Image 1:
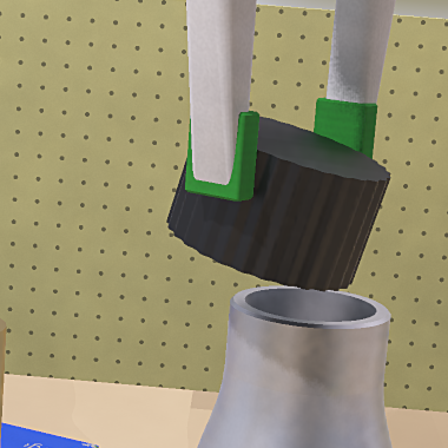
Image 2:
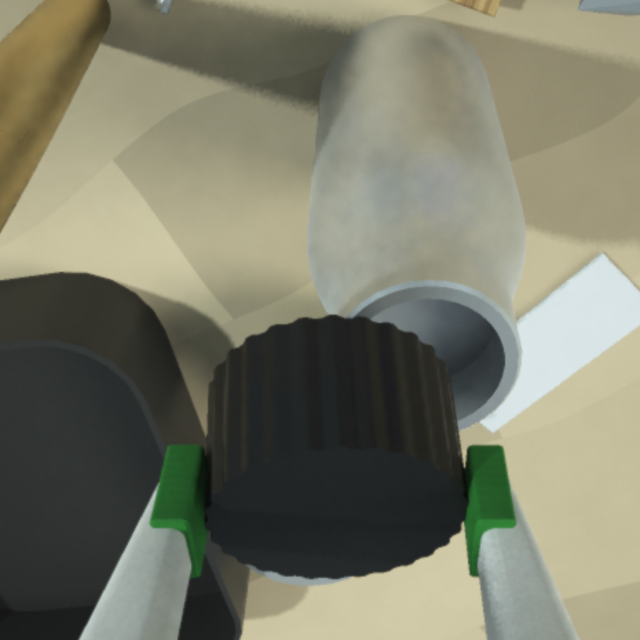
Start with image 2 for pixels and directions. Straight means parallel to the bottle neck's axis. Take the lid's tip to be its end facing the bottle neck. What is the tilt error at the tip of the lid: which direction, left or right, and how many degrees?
Left, 3.6°
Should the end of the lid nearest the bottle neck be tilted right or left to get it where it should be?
right
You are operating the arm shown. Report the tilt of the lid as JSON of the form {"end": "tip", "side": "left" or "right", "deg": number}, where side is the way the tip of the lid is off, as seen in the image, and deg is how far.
{"end": "tip", "side": "left", "deg": 3.6}
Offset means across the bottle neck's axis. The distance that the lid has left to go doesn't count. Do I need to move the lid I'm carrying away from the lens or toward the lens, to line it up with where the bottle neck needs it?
I need to move it away from the lens.
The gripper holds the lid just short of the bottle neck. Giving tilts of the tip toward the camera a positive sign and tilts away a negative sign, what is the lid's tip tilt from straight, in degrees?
+13.8°
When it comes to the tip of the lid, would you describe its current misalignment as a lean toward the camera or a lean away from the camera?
Toward
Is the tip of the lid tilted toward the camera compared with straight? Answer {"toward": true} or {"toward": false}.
{"toward": true}
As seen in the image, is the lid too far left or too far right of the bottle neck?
Too far left
